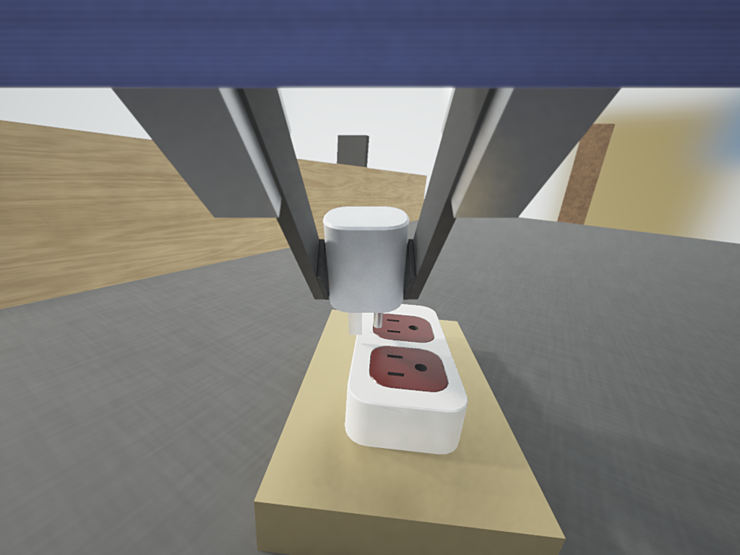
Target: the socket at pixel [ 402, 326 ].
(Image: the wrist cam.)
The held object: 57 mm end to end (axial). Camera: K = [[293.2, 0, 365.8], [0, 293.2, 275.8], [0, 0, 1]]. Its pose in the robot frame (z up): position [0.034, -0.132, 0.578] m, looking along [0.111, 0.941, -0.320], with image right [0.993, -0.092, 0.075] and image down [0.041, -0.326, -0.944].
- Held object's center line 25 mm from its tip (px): (366, 283)
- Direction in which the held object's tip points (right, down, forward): [0.00, 0.84, 0.54]
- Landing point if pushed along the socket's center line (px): (365, 336)
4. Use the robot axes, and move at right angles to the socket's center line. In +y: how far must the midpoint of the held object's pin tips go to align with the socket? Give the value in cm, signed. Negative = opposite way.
+1.1
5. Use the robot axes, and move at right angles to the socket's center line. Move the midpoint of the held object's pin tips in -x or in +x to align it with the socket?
+x
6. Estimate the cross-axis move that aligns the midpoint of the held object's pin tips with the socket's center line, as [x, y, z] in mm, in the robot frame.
[21.7, 11.4, 0.0]
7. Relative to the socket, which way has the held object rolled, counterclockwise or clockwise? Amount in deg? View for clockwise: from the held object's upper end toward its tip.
4.1° counterclockwise
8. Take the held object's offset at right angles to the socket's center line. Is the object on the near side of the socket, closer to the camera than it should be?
Yes
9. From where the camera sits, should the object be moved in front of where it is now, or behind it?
behind
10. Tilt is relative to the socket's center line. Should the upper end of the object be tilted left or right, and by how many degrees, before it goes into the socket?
Right, 2.6 degrees
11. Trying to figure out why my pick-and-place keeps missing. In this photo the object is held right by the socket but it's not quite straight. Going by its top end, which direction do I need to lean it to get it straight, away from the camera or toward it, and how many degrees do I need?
Away from the camera, 14.4°
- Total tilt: 14.6°
